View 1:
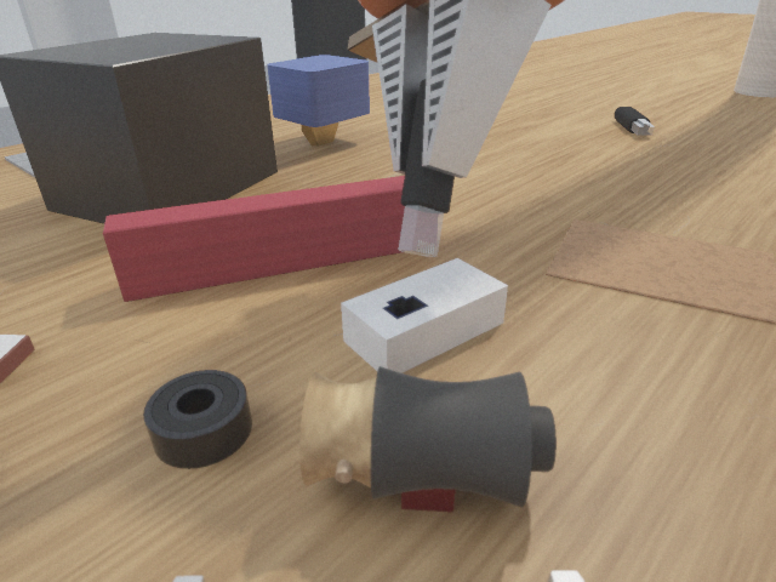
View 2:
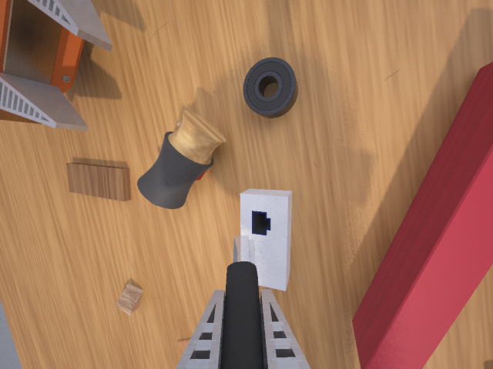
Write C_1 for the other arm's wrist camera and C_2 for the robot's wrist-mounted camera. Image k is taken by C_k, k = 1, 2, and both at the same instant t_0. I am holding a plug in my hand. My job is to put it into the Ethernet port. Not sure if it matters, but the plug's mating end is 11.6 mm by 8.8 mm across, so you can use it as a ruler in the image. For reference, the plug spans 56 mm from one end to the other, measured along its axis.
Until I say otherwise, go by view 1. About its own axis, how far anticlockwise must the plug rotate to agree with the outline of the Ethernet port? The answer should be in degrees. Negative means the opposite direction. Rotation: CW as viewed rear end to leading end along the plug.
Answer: -2
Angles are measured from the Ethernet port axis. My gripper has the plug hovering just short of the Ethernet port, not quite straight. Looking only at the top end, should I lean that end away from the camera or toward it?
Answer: Toward the camera.
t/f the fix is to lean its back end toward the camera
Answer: true
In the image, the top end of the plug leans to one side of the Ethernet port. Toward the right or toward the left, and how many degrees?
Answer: Toward the right, 8°
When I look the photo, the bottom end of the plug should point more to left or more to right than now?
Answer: right
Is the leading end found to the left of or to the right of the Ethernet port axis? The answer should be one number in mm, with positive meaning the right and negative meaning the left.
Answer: 4.0
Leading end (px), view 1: [417, 253]
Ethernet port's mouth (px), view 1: [405, 307]
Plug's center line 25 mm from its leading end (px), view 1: [429, 178]
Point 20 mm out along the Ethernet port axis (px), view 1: [405, 256]
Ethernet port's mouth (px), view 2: [259, 223]
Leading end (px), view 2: [242, 243]
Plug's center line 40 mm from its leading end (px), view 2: [243, 345]
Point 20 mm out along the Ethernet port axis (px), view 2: [247, 236]
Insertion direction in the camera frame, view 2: [0.34, -0.15, 0.93]
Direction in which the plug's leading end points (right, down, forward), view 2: [-0.02, -0.58, 0.82]
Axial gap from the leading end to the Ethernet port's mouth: 20.7 mm
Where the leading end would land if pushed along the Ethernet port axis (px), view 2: [255, 228]
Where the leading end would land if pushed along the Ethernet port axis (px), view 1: [416, 306]
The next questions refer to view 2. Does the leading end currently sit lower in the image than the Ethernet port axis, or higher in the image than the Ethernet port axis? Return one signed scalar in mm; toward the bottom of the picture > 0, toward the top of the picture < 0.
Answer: 3.3
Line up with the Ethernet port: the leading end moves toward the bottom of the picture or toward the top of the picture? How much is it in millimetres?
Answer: Up, 3.3 mm
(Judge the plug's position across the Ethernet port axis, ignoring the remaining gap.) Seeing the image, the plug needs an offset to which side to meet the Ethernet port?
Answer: The right
